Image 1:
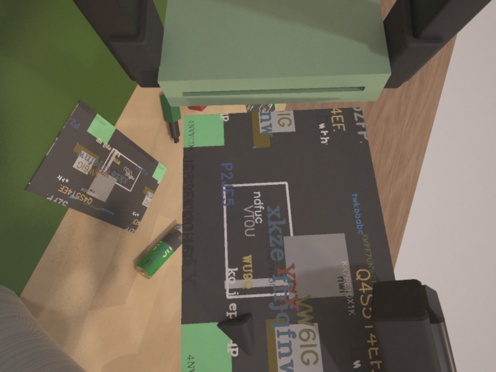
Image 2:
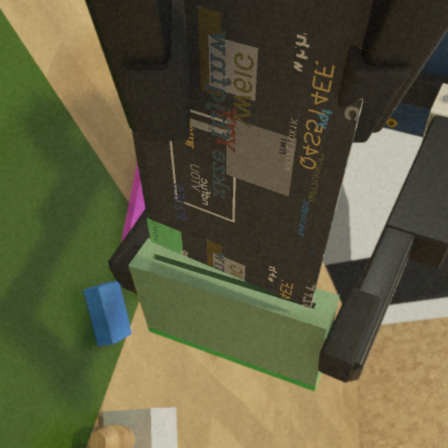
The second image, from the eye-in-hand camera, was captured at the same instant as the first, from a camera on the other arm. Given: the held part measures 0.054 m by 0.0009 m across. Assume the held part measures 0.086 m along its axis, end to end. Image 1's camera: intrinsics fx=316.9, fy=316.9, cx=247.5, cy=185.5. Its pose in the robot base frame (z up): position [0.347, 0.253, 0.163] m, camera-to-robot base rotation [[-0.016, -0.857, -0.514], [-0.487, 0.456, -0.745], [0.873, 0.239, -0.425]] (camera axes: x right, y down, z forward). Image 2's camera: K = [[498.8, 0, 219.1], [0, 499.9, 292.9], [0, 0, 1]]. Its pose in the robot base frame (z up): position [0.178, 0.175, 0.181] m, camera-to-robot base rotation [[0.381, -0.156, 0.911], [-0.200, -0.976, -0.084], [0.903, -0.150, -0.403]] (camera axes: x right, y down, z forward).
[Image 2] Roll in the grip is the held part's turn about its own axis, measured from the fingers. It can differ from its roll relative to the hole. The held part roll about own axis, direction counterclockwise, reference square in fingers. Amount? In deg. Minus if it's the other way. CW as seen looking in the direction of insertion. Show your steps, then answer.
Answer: Across its tip, its midline runs from (155, 242) to (306, 306)
Square in the fingers, that would run from (142, 272) to (312, 272)
So it's rolled about 28° clockwise
Answer: -28
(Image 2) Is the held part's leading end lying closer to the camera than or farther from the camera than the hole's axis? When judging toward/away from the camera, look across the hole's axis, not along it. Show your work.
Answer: Image 2: tip at (227, 272), hole at (229, 279)
Image 1: tip at (272, 111), hole at (271, 91)
Let g be the gap along the axis, d the offset away from image 2's camera, and s the offset to the right in image 2
s ≈ -0.6 mm
In image 2 it looks 2.1 mm out along the axis: 0.64 g + 0.77 d = 2.1
In image 1 it looks 5.9 mm out along the axis: 0.81 g - 0.52 d - 0.26 s = 5.9
Solving: g = 5.8 mm, d = -2.1 mm
Answer: Closer
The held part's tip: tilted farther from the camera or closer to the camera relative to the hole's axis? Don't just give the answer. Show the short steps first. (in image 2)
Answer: If it were straight, the held part would be seen about 40° from end-on
It's seen about 38° from end-on
Its rear end leans 40 - 38 = 2° closer to the camera, so its tip points farther from the camera
Answer: Farther
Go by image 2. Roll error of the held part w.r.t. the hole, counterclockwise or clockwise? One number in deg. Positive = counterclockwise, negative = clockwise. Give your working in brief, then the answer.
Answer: Across its tip, its midline runs from (155, 242) to (306, 306)
Matched to the hole, that would run from (152, 246) to (308, 301)
So it's rolled about 4° clockwise
Answer: -4
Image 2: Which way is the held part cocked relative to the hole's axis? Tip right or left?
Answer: Left
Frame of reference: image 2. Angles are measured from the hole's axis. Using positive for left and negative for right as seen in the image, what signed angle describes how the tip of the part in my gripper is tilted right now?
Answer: 3°
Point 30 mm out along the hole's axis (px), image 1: (272, 184)
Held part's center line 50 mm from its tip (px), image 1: (288, 283)
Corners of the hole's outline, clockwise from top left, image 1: (181, 92), (364, 86), (362, 90), (183, 96)
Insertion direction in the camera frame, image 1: [0.01, -0.95, 0.32]
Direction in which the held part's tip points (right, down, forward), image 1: [-0.06, -0.95, 0.32]
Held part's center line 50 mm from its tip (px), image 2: (228, 131)
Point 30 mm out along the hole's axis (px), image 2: (224, 207)
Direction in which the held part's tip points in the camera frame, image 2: [0.00, 0.59, 0.81]
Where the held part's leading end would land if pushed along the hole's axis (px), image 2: (228, 284)
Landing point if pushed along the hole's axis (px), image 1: (272, 95)
